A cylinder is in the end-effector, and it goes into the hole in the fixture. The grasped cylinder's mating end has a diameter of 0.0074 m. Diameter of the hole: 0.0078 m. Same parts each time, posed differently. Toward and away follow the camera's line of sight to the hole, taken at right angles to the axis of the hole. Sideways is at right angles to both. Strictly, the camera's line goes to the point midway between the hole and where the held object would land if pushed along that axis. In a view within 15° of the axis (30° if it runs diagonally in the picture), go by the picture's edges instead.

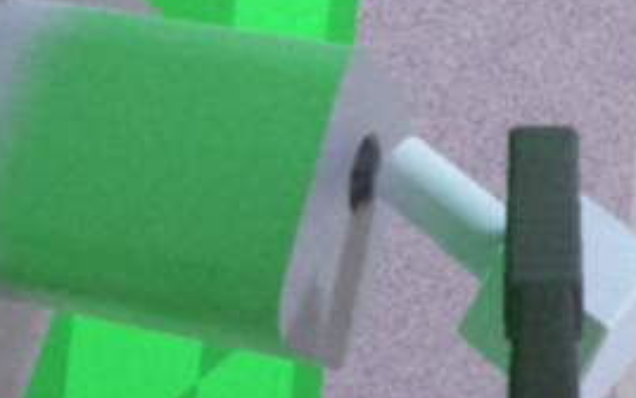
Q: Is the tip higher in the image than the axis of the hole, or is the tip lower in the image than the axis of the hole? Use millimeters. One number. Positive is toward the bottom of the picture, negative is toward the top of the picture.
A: -1.5
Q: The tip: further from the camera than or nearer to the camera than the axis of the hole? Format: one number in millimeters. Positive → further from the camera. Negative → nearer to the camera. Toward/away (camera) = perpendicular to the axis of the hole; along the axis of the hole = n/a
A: 1.5
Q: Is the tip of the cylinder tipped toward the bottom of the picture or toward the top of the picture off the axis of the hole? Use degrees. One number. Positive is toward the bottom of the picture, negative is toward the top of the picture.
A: -26
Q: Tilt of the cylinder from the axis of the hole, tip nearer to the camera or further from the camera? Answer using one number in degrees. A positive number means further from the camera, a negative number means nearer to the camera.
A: 4
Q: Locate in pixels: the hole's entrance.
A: [365, 175]
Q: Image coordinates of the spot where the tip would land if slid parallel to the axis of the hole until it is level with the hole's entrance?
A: [372, 161]
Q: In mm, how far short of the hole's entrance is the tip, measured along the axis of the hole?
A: 2.9 mm

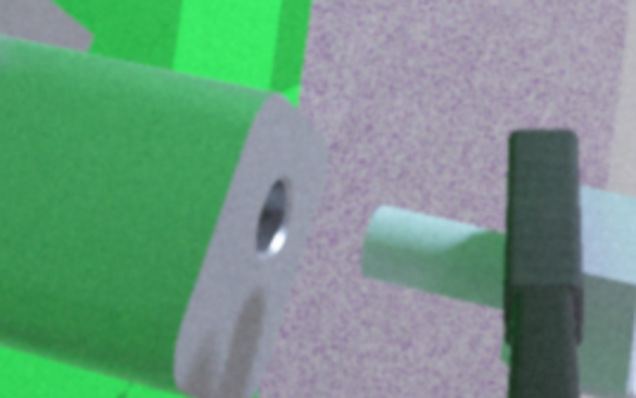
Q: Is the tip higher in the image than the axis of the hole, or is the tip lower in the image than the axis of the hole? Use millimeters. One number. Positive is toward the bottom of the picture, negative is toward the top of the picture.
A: 0.0
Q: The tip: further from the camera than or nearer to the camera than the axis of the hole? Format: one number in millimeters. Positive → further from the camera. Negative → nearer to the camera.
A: 0.0
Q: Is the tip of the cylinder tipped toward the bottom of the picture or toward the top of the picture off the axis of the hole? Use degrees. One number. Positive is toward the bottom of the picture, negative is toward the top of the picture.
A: 0
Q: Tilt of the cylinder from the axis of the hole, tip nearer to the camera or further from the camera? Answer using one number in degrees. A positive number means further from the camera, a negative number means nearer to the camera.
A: 0
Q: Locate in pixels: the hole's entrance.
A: [275, 217]
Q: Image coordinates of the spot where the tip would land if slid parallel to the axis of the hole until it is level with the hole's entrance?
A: [275, 217]
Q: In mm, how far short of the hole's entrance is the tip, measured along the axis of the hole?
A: 11.8 mm

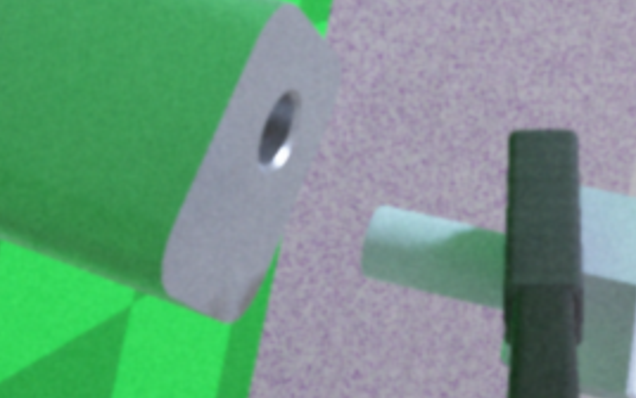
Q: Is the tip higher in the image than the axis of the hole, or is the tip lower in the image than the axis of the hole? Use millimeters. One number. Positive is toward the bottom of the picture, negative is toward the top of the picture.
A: 7.5
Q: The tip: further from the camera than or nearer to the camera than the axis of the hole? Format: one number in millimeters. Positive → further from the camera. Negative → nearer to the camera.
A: 8.5
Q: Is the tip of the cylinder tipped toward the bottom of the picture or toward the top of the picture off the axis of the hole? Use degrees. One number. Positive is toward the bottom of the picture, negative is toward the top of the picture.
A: 5
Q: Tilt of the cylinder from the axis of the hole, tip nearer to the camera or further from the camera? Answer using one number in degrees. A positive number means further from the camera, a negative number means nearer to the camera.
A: -1
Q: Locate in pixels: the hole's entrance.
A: [280, 131]
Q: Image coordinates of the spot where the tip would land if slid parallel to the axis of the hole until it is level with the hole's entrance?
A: [283, 209]
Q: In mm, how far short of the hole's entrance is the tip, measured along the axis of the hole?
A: 11.2 mm

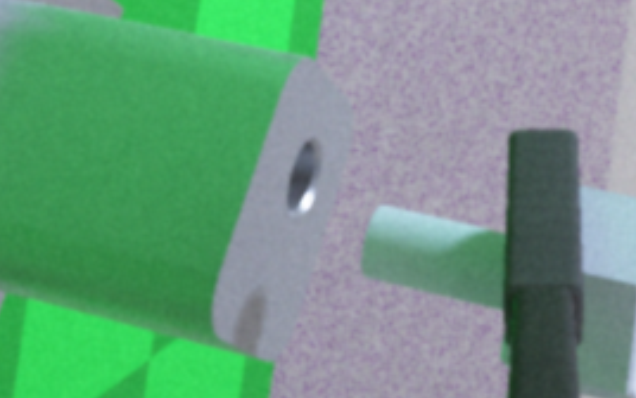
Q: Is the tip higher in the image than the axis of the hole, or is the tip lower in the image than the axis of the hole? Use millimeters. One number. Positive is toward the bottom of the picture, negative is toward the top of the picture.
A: 4.8
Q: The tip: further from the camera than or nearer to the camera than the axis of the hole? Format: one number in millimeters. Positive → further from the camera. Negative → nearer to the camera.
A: -5.3
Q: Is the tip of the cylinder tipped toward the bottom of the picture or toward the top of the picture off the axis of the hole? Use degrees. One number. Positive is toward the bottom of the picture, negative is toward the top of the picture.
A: 0
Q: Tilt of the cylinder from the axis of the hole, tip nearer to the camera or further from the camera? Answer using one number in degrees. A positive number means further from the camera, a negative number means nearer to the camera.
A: 0
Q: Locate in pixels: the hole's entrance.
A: [305, 177]
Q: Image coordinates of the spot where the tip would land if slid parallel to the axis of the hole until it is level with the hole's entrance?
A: [276, 218]
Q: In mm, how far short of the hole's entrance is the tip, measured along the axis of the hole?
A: 11.7 mm

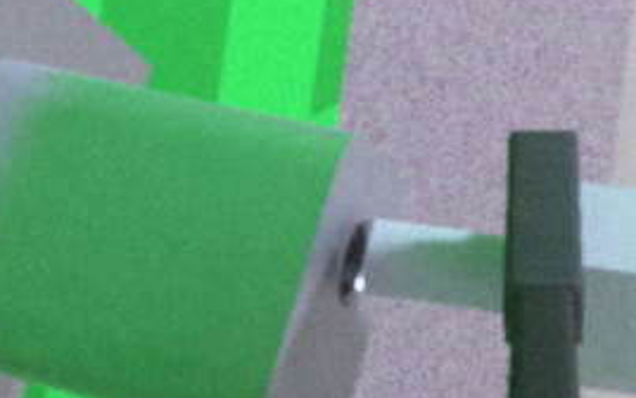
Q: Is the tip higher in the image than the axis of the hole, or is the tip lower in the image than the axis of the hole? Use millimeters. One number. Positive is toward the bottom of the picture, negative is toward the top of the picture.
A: -0.9
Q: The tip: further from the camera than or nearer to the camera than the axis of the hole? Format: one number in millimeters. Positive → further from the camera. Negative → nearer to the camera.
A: -1.0
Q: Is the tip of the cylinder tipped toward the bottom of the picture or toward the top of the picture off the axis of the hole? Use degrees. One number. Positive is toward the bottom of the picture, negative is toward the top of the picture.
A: 5
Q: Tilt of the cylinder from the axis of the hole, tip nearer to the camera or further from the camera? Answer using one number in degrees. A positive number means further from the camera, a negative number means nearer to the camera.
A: -9
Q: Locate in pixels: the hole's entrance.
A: [356, 262]
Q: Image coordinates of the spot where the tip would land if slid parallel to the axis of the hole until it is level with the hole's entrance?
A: [356, 252]
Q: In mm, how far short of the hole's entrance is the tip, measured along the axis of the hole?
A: 1.8 mm

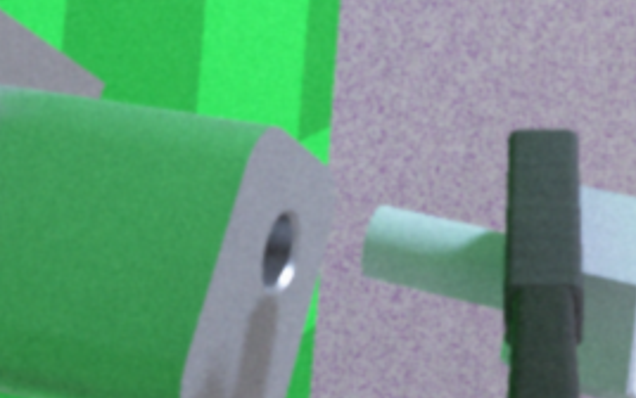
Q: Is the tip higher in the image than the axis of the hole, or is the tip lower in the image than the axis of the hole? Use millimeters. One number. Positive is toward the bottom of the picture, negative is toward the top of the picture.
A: -2.7
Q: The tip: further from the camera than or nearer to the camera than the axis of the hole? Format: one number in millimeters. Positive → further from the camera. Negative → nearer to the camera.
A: -1.5
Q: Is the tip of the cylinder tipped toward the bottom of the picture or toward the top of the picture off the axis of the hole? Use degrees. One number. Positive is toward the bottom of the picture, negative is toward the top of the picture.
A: -3
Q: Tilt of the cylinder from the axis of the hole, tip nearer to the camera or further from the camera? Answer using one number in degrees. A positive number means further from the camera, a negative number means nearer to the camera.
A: -3
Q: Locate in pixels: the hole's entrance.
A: [281, 251]
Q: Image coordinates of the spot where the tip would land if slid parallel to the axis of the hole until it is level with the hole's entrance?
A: [281, 225]
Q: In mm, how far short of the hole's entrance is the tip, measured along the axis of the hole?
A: 11.2 mm

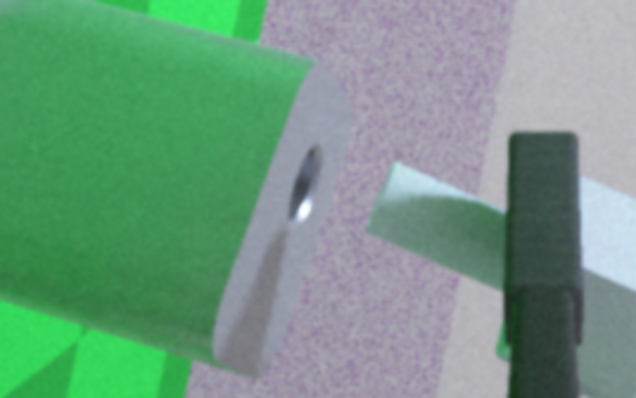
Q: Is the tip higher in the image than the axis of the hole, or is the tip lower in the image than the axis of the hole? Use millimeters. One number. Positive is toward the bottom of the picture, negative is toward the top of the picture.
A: -1.0
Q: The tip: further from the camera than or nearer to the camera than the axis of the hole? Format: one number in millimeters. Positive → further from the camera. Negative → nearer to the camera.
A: -4.7
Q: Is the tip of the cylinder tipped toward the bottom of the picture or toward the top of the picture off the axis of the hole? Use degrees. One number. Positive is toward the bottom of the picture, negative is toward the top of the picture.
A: -8
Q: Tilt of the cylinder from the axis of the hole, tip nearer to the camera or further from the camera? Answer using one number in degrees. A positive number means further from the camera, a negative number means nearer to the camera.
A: -16
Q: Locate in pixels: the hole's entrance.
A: [305, 186]
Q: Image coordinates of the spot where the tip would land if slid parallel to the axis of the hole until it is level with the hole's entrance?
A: [297, 173]
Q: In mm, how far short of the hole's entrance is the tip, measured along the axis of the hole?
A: 9.4 mm
